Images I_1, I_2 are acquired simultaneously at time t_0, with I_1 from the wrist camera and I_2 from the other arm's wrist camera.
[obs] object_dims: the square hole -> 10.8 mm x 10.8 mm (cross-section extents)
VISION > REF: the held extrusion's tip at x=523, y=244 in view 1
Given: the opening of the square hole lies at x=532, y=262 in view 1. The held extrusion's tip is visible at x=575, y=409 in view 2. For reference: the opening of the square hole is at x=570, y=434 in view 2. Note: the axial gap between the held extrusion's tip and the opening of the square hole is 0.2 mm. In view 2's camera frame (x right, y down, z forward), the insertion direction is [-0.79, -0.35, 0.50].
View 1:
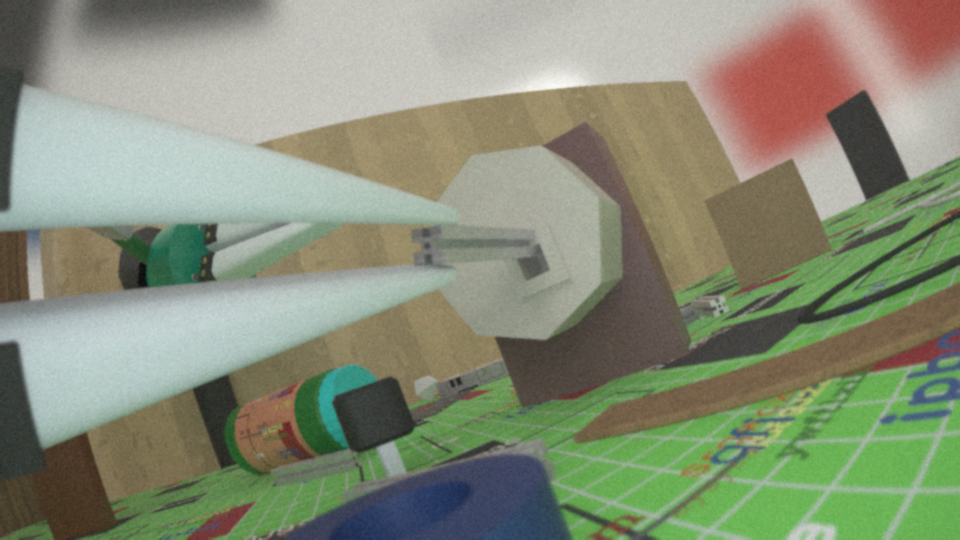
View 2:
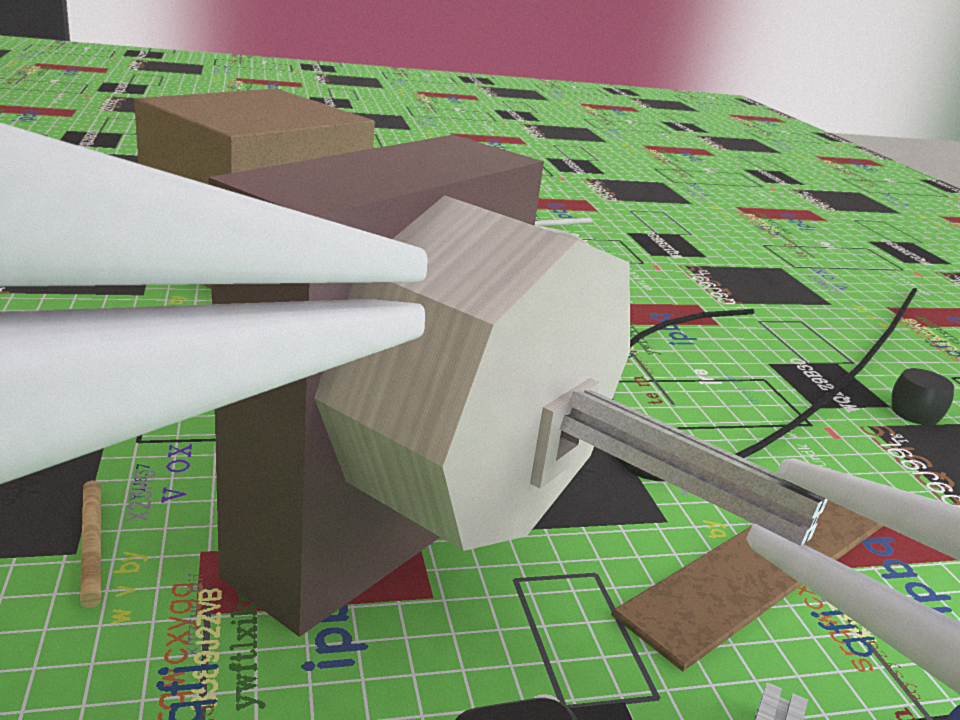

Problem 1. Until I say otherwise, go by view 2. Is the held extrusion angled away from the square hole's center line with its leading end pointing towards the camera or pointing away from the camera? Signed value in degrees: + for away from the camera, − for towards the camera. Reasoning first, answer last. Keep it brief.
If it were straight, the held extrusion would be seen about 67° from end-on
It's seen about 67° from end-on
Its tail end leans 67 - 67 = 0°
Answer: 0
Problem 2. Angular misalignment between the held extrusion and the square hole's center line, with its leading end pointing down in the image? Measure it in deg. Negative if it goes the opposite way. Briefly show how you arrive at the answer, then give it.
Leading end at x=575, y=409
50 mm back along its center line: x=770, y=500
If it were straight, that would be at x=771, y=497
The difference has a component of 3.1 px down in the image
At about 4.64 px/mm, that's 3.1 / 4.64 = 0.7 mm
Its tail end leans asin(0.7 / 50) = 1° that way, so its leading end points up in the image
Answer: -1
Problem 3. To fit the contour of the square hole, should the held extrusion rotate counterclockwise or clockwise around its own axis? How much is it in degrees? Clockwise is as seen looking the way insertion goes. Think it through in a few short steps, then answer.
Across its leading end, its midline runs from x=568, y=428 to x=582, y=390
Matched to the square hole, that would run from x=572, y=426 to x=578, y=391
So it's rolled about 19° clockwise
Answer: counterclockwise, 19 degrees
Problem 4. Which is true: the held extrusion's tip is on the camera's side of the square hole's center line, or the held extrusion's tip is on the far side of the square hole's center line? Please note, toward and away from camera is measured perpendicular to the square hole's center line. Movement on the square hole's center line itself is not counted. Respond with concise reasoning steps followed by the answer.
View 2: leading end at x=575, y=409, square hole at x=570, y=434
View 1: leading end at x=523, y=244, square hole at x=532, y=262
Let g be the gap along the axis, d the offset away from view 2's camera, and s the offset downward in view 2
s ≈ -6.2 mm
In view 2 it looks -1.5 mm out along the axis: 0.92 g + 0.38 d + 0.01 s = -1.5
In view 1 it looks 2.8 mm out along the axis: 0.4 g - 0.89 d + 0.2 s = 2.8
Solving: g = 0.3 mm, d = -4.4 mm
Answer: camera's side
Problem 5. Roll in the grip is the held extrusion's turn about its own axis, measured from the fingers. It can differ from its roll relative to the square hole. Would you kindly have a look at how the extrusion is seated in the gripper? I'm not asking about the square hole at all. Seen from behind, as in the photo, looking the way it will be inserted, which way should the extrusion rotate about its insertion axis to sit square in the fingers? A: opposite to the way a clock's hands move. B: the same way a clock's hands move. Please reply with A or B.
B
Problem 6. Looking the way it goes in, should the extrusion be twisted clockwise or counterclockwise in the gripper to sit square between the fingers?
It should be twisted clockwise in the gripper.
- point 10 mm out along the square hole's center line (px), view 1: x=521, y=263
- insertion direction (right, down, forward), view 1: [0.49, -0.06, 0.87]
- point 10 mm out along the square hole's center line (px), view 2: x=605, y=451
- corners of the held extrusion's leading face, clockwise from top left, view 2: x=573, y=390, x=591, y=389, x=577, y=426, x=559, y=429
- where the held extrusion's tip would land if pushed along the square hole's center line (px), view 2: x=574, y=408
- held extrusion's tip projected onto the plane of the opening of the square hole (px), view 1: x=524, y=244
